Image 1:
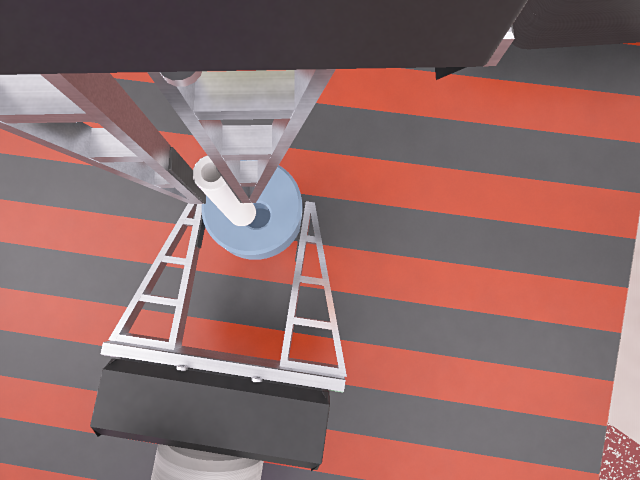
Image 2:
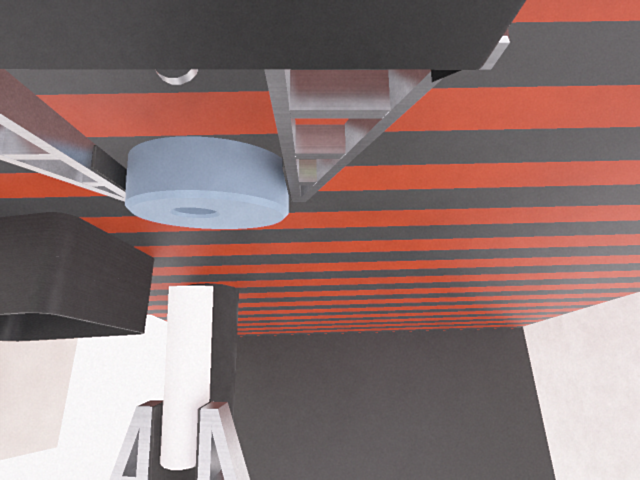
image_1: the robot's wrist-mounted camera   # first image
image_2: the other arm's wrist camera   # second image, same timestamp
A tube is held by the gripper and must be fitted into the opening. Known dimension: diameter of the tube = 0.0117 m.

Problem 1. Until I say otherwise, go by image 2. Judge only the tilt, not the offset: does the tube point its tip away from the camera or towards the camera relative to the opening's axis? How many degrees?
0°
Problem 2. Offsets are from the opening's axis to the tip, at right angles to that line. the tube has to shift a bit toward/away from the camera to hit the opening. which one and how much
away, 6 mm
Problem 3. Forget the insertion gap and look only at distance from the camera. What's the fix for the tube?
Move it away from the camera.
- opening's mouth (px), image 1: (256, 215)
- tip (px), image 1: (242, 212)
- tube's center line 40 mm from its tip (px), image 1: (216, 178)
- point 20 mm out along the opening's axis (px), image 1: (249, 202)
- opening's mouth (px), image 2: (195, 213)
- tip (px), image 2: (191, 286)
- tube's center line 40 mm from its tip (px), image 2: (185, 437)
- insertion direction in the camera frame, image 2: [-0.01, -0.99, 0.15]
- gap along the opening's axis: 22 mm
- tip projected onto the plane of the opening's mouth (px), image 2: (194, 209)
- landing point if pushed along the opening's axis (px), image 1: (251, 225)
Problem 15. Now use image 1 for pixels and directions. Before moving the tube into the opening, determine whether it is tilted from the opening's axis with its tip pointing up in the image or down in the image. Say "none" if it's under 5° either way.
none
